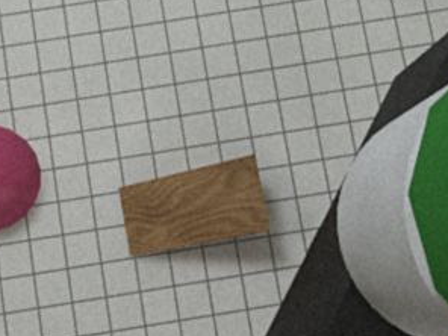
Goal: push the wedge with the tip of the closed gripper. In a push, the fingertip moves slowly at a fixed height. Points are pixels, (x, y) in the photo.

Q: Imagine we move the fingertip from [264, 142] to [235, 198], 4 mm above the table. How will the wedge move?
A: It slides, and turns clockwise by about 20° (seen from above).

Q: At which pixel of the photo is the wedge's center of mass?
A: [208, 205]
